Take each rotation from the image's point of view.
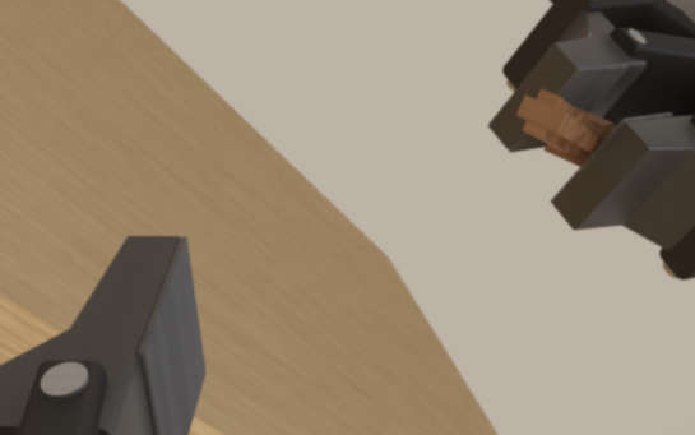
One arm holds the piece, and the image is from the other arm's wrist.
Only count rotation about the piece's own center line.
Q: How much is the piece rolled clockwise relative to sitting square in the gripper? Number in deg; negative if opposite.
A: -24.7
